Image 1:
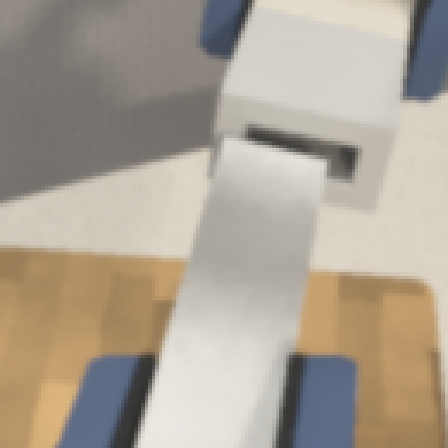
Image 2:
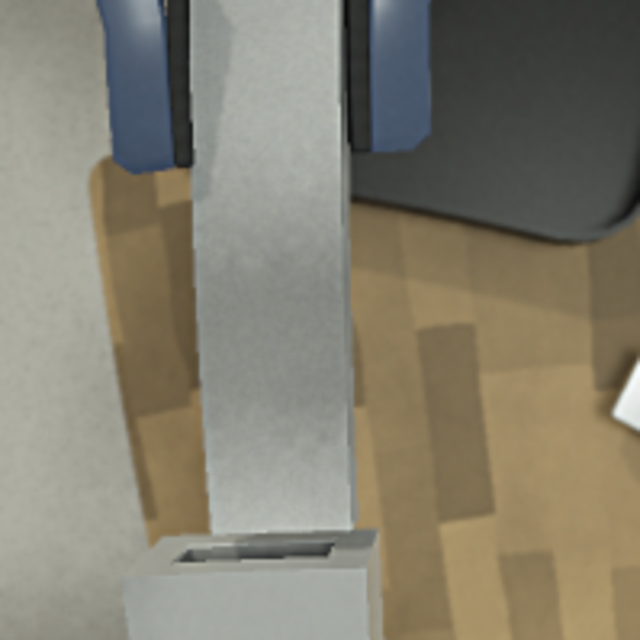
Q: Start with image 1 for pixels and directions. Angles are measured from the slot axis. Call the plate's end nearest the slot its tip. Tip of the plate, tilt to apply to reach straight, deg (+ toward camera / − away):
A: -2°
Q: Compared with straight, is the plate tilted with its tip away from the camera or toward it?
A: It's tilted with its tip toward the camera.
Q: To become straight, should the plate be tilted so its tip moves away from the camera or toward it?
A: It should be tilted so its tip moves away from the camera.
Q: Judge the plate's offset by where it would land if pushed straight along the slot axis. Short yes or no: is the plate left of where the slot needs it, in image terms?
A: Yes
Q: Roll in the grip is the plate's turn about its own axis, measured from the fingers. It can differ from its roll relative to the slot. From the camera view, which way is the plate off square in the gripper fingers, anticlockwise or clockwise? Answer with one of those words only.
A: clockwise
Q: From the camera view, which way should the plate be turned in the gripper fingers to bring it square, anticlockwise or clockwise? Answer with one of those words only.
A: anticlockwise
